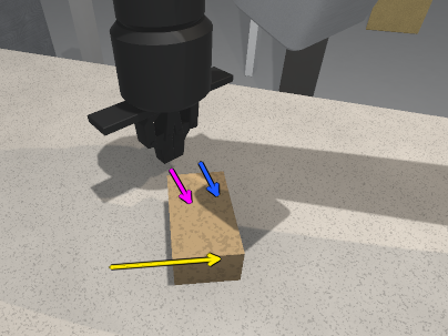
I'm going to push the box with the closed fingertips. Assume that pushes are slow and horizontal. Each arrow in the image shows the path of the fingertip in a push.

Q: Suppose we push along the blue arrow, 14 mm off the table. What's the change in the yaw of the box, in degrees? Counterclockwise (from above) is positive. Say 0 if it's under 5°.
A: -10

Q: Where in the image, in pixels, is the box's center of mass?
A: (200, 223)

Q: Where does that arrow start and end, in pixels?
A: From (200, 163) to (216, 194)
